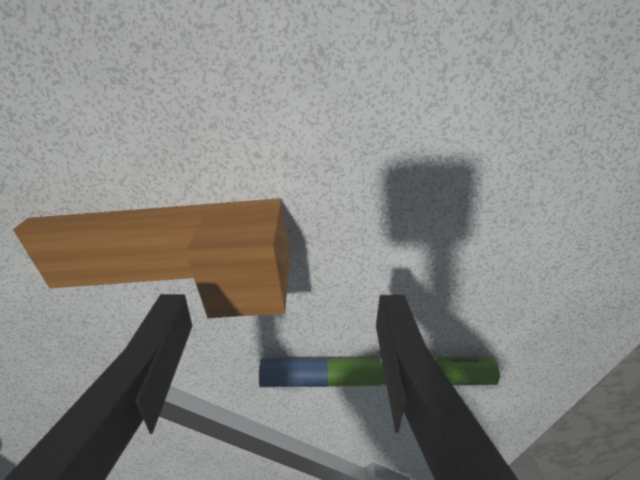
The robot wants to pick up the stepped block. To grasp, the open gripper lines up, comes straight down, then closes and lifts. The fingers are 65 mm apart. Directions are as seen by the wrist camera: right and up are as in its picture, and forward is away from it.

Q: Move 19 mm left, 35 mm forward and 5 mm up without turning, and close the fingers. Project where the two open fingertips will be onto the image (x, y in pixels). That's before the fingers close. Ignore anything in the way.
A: (174, 284) and (322, 284)

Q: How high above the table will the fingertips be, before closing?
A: 24 mm

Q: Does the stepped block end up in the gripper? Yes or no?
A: Yes

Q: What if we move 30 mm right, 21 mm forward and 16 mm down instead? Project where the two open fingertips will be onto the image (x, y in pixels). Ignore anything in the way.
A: (281, 340) and (441, 340)

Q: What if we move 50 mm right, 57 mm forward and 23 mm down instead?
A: (330, 334) and (459, 334)
